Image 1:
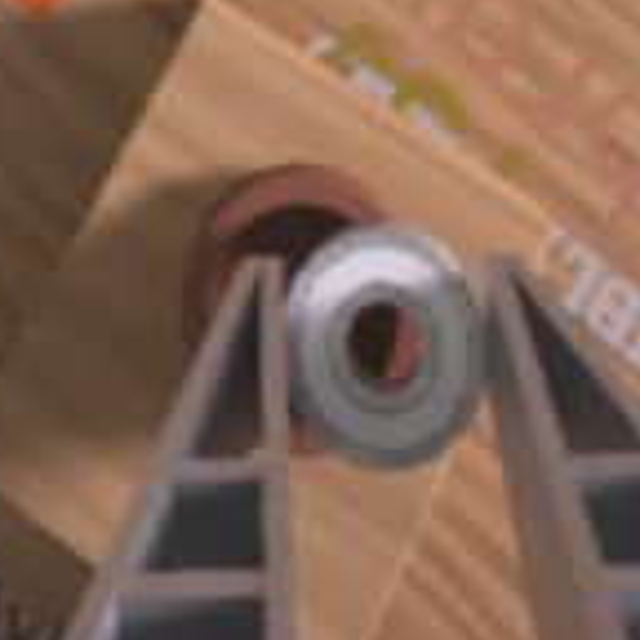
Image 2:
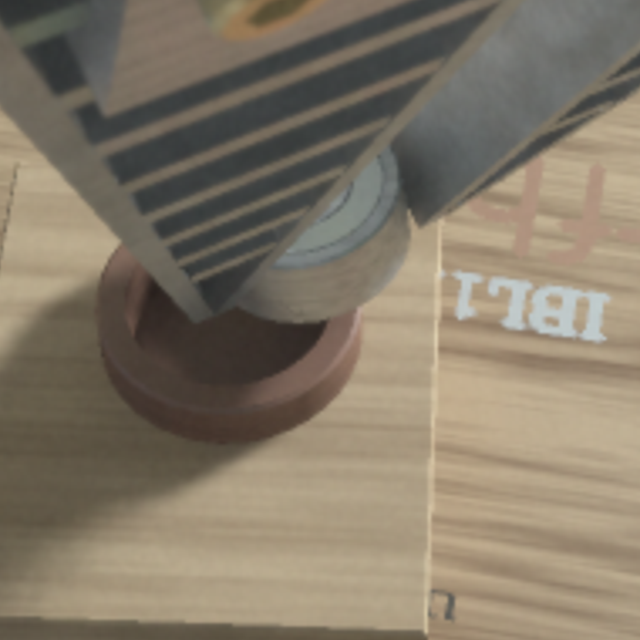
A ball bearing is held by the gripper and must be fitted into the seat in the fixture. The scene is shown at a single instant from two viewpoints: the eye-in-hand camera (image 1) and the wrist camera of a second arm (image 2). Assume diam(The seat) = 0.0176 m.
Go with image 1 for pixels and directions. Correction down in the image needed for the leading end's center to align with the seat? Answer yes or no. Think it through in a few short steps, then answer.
Leading end at x=385, y=334, seat at x=302, y=311
Gap along the axis ≈ 4.7 mm
Pushed straight in, it lands at x=382, y=320
Its miss has a component of 8.0 px down in the image
Scale that way ≈ 12.71 px/mm
Offset = 8.0 / 12.71 = 0.6 mm
=> no
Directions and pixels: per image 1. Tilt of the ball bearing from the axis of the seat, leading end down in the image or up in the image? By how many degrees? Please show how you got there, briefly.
Leading end at x=385, y=334
10 mm back along its center line: x=382, y=351
If it were straight, that would be at x=393, y=367
The difference has a component of 15.0 px up in the image
At about 14.19 px/mm, that's 15.0 / 14.19 = 1.1 mm
Its rear end leans asin(1.1 / 10) = 6° that way, so its leading end points down in the image
=> 6° down
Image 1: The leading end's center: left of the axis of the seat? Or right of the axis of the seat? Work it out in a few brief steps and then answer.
Leading end at x=385, y=334, seat at x=302, y=311
Gap along the axis ≈ 4.7 mm
Pushed straight in, it lands at x=382, y=320
Its miss has a component of 79.5 px right
Scale that way ≈ 10.95 px/mm
Offset = 79.5 / 10.95 = 7.3 mm
=> right
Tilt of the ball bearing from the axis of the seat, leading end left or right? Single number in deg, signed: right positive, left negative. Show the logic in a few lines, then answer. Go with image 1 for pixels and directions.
Leading end at x=385, y=334
10 mm back along its center line: x=382, y=351
If it were straight, that would be at x=393, y=367
The difference has a component of 10.2 px left
At about 12.14 px/mm, that's 10.2 / 12.14 = 0.8 mm
Its rear end leans asin(0.8 / 10) = 5° that way, so its leading end points right
=> 5
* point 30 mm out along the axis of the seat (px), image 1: x=307, y=416
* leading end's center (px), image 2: x=308, y=239
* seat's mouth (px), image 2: x=229, y=297
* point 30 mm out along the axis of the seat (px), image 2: x=209, y=69
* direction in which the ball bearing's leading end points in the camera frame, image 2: [0.07, 0.62, 0.78]
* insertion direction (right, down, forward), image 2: [-0.06, 0.58, 0.81]
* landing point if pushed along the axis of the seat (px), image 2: x=309, y=271
